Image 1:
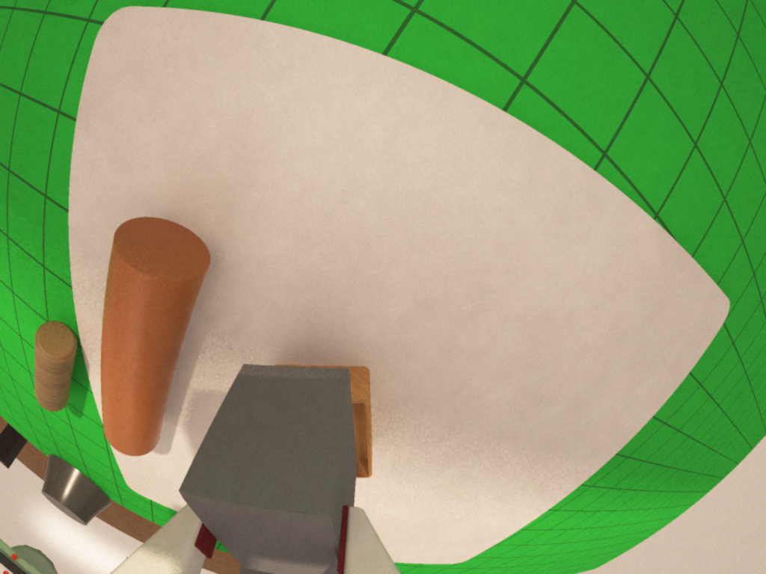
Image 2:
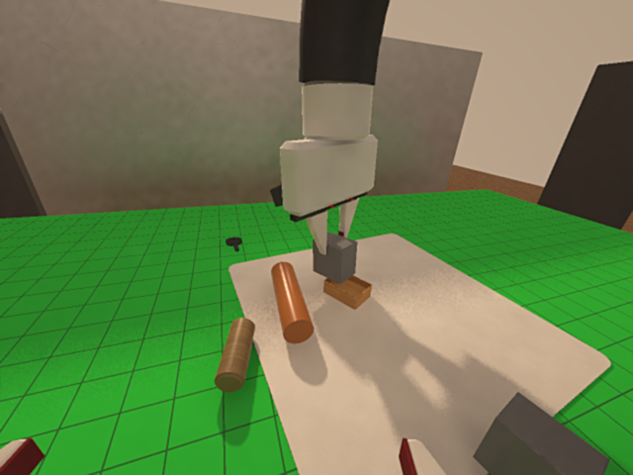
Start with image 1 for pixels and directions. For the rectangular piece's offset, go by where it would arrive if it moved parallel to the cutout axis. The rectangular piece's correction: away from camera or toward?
Away from the camera.
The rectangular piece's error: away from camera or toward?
Toward the camera.
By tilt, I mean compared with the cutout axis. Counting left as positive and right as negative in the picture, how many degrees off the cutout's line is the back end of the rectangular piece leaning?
2°
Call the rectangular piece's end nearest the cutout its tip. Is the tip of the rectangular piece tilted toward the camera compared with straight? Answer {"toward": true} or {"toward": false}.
{"toward": false}
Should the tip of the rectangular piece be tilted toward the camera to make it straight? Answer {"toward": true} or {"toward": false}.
{"toward": true}
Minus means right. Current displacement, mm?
6.2 mm
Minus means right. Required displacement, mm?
-6.2 mm
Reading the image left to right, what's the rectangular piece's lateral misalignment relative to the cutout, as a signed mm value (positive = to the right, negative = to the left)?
-6.2 mm
